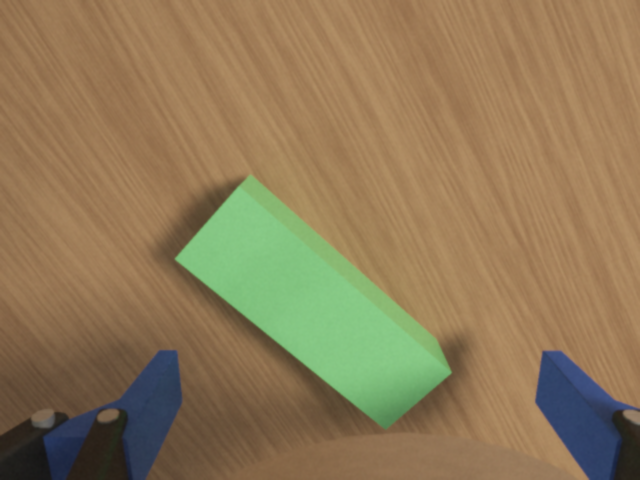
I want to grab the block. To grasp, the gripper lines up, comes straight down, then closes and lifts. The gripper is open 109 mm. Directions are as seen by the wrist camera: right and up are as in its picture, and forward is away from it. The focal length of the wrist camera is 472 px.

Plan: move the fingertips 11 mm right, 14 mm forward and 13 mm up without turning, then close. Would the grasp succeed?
Yes.

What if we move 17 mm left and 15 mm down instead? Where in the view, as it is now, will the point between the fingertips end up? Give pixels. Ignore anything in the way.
(303, 425)

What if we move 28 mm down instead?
(358, 467)

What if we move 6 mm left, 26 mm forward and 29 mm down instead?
(336, 436)
